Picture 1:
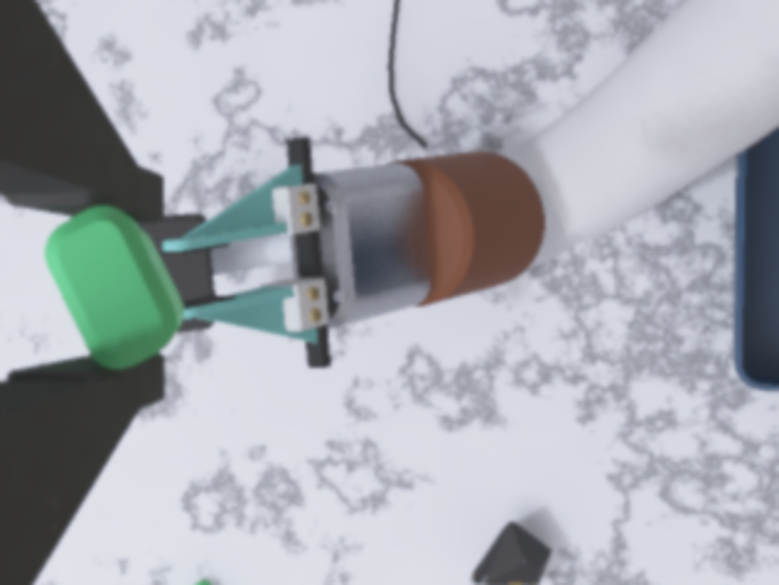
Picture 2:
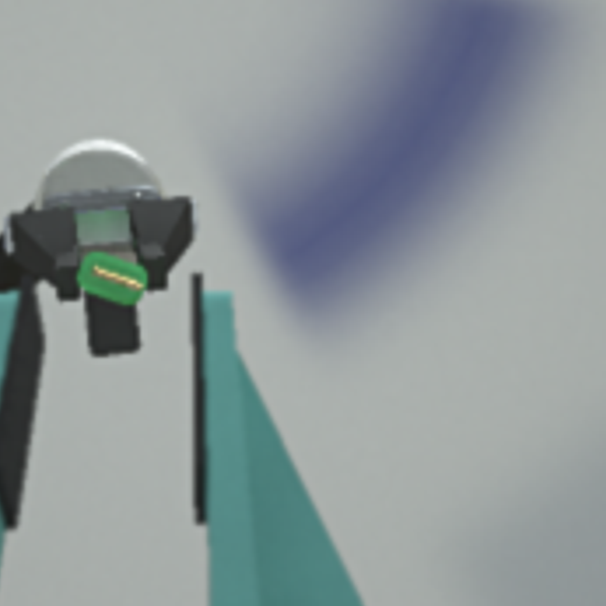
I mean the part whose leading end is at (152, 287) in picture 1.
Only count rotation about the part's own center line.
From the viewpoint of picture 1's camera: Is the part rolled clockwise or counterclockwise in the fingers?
Counterclockwise
